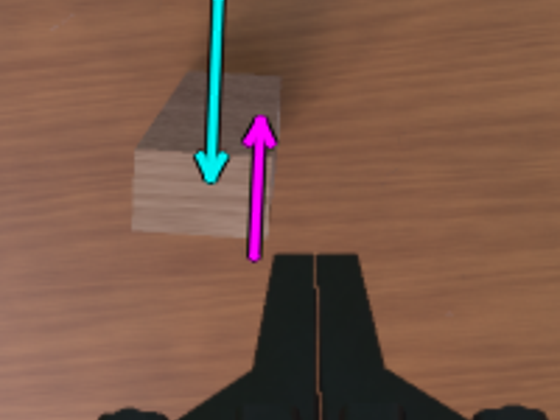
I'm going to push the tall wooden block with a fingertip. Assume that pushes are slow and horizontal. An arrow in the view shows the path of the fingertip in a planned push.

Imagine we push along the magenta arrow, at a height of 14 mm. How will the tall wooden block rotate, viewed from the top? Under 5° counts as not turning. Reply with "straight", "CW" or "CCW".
CCW
